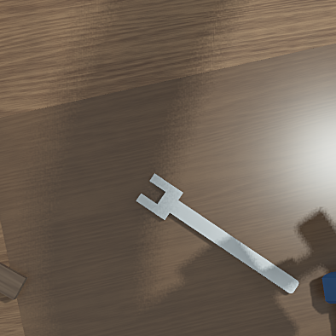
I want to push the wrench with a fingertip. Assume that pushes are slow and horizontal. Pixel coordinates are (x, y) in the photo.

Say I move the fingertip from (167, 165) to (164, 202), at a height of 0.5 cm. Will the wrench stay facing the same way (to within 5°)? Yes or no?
No
